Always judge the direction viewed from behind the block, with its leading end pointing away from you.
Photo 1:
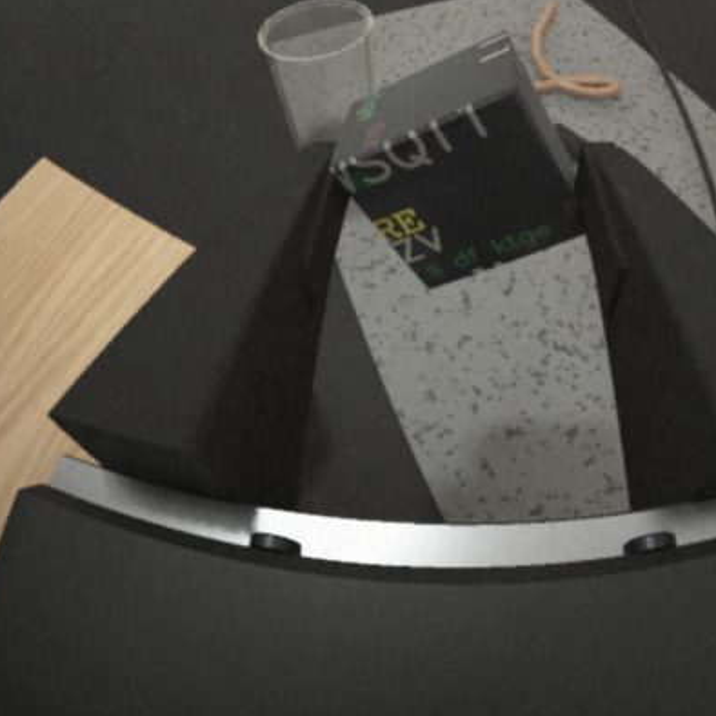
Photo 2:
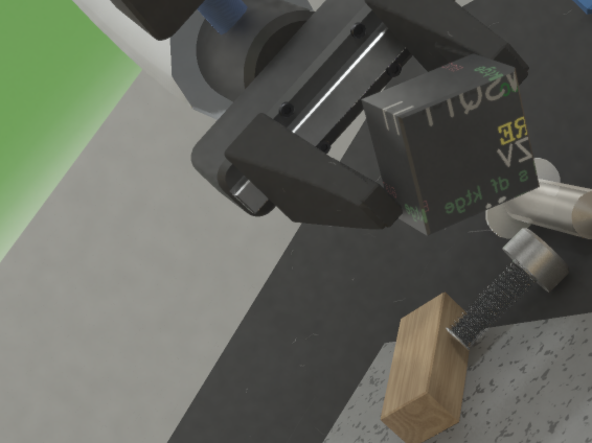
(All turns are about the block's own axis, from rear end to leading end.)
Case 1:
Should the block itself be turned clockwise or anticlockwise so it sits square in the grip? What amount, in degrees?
Clockwise, 27°
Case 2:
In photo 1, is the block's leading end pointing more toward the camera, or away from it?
Away
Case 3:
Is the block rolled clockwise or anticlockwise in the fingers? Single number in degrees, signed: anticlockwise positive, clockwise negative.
27
